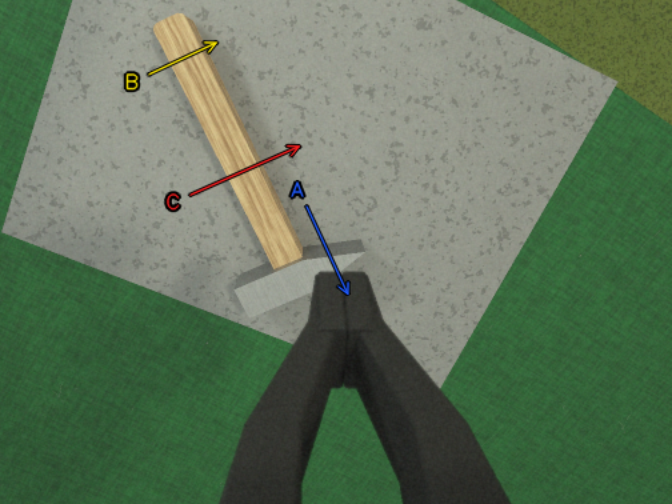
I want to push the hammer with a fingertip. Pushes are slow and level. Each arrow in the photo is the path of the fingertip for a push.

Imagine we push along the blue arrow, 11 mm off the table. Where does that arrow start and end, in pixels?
From [306, 206] to [347, 294]

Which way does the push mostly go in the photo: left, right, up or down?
down

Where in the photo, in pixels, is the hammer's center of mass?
[285, 262]

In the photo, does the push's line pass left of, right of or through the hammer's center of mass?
Right of it

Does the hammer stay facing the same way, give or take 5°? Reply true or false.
false
